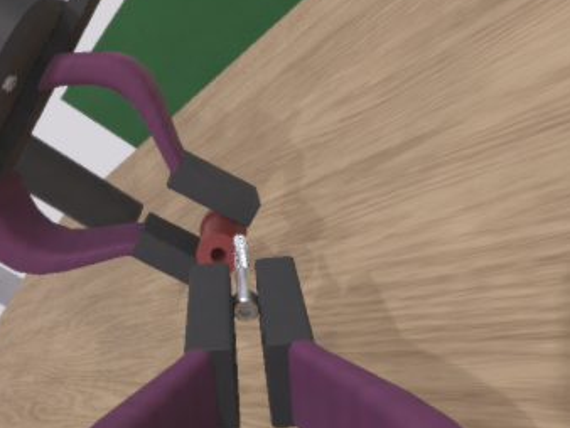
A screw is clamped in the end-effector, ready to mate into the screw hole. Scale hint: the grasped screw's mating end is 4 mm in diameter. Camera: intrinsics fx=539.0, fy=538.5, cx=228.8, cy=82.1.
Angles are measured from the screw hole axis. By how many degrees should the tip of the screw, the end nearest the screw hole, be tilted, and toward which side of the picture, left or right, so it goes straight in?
6.3° to the right

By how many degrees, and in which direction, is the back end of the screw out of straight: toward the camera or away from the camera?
11.7°, away from the camera

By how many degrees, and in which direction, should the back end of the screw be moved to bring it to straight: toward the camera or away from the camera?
11.7°, toward the camera

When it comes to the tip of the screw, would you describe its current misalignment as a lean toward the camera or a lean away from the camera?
Toward

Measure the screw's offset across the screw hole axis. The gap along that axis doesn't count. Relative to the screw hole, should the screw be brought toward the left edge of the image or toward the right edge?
It should be brought toward the left edge.

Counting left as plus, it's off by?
-5.4 mm

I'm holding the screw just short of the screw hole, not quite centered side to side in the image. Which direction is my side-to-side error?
Rightward.

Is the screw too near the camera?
Yes

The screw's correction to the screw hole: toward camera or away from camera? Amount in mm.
Away from camera, 5.8 mm.
